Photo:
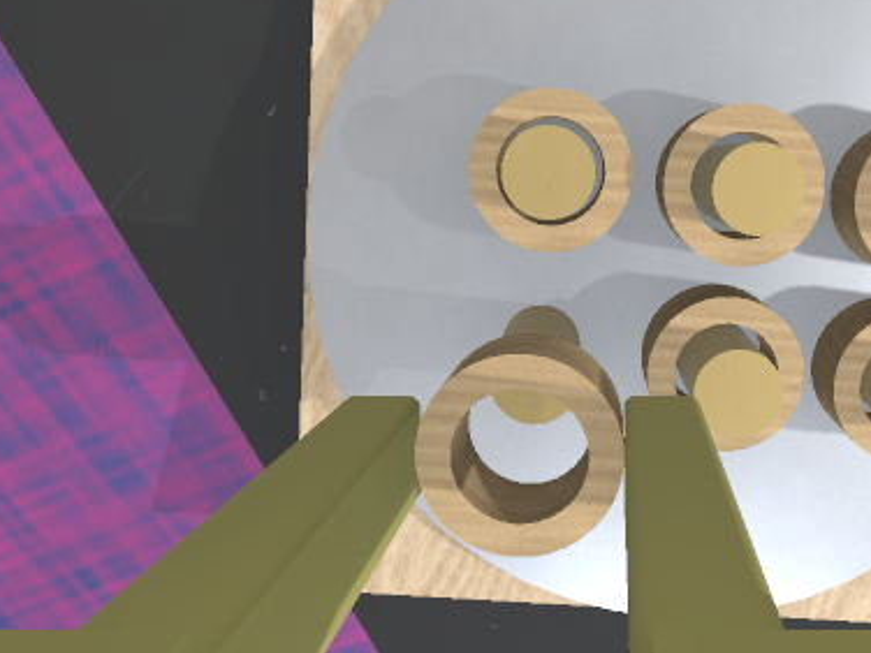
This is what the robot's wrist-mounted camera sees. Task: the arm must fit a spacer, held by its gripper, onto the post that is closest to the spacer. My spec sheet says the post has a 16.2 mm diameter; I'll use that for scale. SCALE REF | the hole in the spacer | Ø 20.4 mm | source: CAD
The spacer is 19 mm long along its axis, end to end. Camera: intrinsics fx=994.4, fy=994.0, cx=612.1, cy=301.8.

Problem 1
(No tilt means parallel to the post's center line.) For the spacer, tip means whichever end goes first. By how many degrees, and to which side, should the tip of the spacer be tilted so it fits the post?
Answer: 2° to the left
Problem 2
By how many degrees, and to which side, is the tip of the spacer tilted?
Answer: 2° to the right
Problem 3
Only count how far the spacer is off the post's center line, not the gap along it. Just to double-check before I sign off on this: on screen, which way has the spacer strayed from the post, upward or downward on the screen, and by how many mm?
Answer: Downward, 4.6 mm
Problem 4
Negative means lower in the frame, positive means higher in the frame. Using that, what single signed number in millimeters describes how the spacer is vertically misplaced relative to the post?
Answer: -4.6 mm
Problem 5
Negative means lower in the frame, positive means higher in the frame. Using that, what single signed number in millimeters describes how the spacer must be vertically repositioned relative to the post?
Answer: +4.6 mm
